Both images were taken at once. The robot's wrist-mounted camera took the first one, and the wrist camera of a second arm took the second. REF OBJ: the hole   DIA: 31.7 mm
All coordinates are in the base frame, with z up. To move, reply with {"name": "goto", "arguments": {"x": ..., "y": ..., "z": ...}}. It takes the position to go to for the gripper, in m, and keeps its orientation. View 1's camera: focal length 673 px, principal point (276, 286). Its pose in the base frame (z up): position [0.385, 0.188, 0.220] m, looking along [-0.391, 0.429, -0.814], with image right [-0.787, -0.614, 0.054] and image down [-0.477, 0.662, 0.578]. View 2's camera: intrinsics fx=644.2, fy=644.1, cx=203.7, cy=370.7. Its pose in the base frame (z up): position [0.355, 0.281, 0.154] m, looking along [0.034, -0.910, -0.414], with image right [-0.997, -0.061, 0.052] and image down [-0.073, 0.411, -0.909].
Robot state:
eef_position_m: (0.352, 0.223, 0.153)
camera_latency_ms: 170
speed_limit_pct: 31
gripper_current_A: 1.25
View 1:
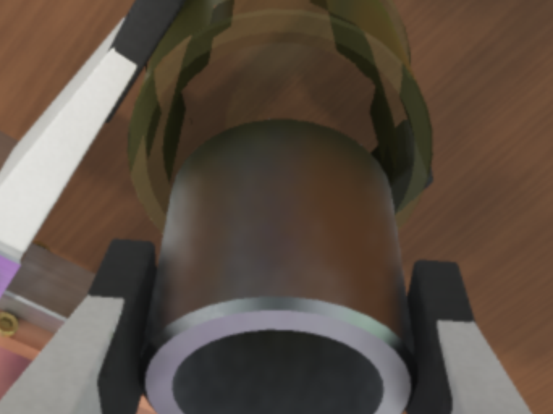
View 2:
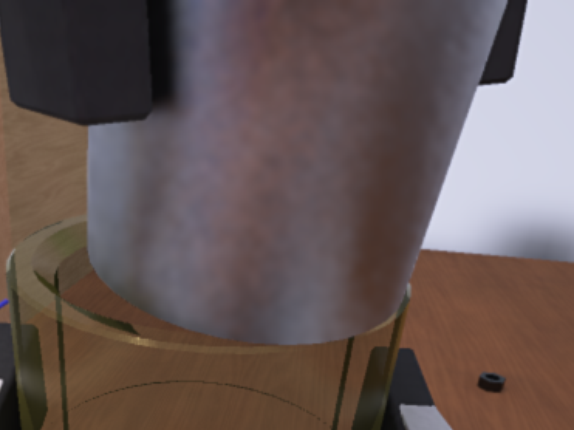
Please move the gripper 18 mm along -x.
{"name": "goto", "arguments": {"x": 0.334, "y": 0.223, "z": 0.153}}
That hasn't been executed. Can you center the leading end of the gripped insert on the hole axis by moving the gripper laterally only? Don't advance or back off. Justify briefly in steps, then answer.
Now at (0.352, 0.223, 0.153)
Move by (0.004, -0.004, 0.000)
x: 0.352 + 0.004 = 0.356
y: 0.223 - 0.004 = 0.219
z: 0.153 + 0.000 = 0.153
Answer: {"name": "goto", "arguments": {"x": 0.356, "y": 0.219, "z": 0.153}}
